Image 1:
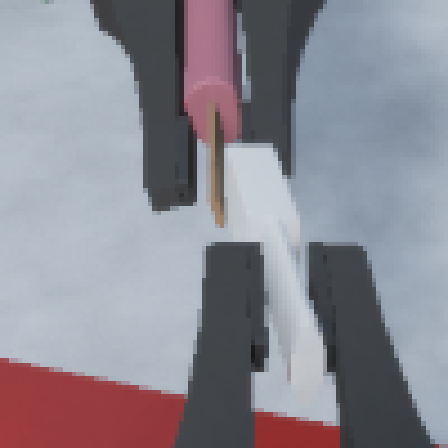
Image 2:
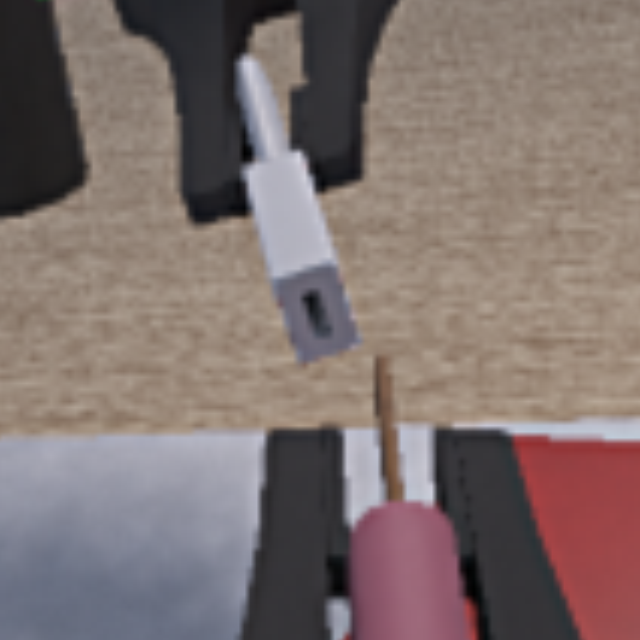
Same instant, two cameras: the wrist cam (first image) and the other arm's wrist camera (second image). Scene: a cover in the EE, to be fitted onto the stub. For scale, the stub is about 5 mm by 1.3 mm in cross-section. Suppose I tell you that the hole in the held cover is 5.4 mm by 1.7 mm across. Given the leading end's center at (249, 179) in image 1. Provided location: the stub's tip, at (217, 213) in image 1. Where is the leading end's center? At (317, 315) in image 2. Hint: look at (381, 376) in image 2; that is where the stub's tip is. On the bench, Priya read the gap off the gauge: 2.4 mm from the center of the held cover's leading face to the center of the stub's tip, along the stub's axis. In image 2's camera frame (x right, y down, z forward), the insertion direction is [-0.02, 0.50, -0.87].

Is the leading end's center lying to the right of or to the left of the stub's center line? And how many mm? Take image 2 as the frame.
Left, 5.7 mm
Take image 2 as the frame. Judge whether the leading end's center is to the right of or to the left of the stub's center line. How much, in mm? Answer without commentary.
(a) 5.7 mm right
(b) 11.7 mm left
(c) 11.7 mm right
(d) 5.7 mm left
d
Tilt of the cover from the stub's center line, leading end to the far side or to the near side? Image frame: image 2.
Far side
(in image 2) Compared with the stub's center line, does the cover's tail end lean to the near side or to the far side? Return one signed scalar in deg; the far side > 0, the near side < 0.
-4
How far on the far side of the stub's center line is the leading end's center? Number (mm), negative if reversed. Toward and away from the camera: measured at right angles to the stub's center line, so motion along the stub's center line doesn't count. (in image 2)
-5.9
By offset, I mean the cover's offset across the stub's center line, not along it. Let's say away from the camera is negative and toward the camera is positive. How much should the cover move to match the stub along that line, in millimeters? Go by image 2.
-5.9 mm
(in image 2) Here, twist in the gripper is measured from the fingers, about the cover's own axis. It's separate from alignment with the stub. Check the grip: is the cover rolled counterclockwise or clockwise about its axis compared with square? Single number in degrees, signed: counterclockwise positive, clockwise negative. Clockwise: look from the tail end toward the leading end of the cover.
0
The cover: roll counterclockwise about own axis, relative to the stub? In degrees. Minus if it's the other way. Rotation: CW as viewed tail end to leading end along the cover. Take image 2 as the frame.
-17
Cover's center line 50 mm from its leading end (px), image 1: (304, 356)
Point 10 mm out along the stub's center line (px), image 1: (218, 249)
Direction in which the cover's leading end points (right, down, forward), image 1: [-0.08, -0.42, 0.91]
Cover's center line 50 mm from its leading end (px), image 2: (258, 100)
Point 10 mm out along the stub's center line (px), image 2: (376, 329)
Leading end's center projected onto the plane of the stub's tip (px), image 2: (317, 326)
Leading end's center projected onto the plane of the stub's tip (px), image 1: (248, 170)
